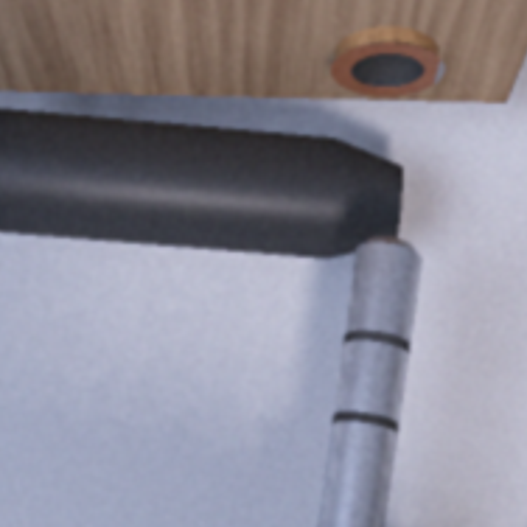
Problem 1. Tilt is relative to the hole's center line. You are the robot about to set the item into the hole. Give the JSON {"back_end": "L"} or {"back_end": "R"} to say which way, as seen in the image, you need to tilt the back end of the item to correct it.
{"back_end": "R"}
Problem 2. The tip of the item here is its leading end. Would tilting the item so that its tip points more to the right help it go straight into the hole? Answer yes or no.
no
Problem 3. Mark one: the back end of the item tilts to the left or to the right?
left
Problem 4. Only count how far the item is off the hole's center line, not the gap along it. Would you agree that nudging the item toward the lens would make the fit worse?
Yes
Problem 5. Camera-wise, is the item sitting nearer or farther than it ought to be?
nearer
